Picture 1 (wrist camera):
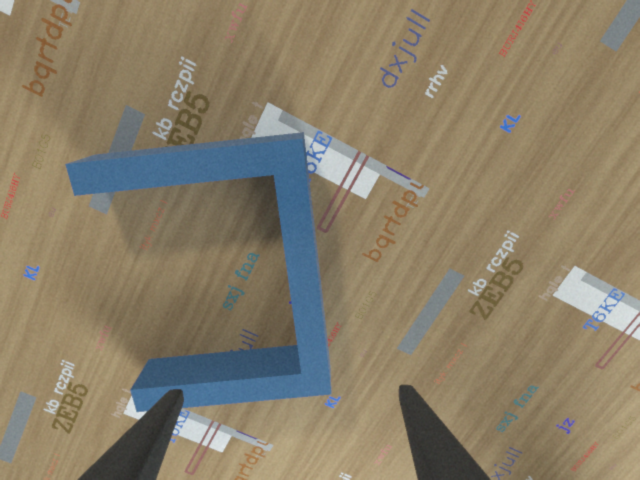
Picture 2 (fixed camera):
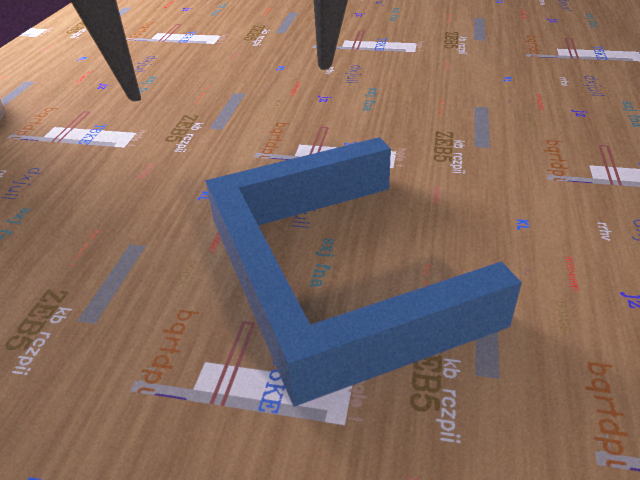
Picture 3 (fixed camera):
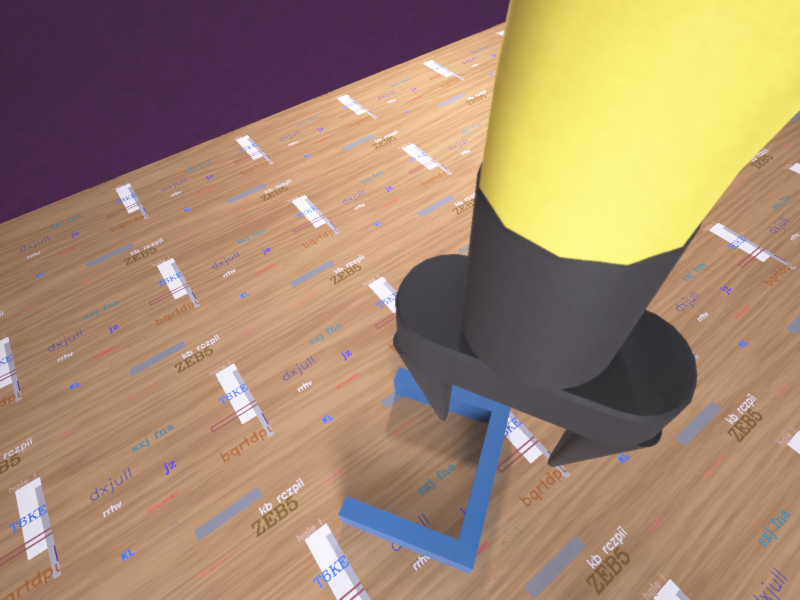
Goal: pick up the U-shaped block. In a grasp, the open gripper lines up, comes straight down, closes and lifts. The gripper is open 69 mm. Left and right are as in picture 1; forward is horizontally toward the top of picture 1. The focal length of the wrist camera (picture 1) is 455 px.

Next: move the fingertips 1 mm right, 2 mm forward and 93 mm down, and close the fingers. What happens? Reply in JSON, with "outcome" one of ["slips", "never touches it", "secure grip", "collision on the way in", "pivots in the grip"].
{"outcome": "secure grip"}

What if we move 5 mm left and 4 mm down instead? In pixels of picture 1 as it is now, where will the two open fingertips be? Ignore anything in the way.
[171, 387] and [380, 383]

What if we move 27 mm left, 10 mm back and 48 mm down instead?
[153, 341] and [315, 338]

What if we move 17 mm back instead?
[188, 438] and [395, 434]

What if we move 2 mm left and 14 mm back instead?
[182, 430] and [391, 426]

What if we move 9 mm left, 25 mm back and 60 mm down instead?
[205, 357] and [354, 354]

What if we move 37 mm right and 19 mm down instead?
[299, 361] and [490, 357]
